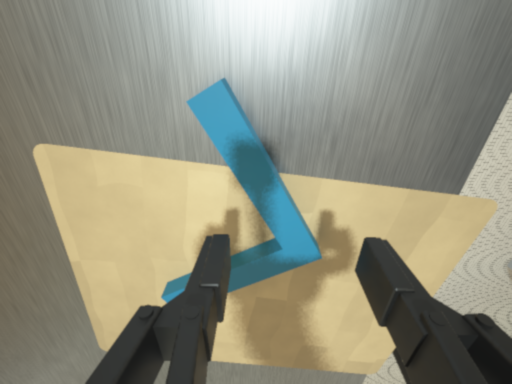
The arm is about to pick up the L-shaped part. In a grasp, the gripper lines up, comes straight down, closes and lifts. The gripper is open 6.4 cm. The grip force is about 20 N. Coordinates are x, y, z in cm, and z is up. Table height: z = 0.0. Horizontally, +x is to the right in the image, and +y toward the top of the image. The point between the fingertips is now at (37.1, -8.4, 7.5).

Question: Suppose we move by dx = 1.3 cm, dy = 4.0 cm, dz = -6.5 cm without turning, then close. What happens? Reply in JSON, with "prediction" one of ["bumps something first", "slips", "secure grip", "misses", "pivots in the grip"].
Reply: {"prediction": "bumps something first"}

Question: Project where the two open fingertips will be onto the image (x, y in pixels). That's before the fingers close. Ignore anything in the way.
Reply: (258, 137) and (356, 139)

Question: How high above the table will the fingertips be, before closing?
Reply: 1.0 cm

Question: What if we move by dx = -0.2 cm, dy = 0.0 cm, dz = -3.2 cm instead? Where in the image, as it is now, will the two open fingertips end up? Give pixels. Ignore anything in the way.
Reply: (233, 215) and (337, 217)

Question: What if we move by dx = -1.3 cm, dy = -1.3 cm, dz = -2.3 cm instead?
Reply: (213, 241) and (318, 243)

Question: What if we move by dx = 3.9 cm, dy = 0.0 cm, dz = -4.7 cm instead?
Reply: (296, 203) and (392, 204)
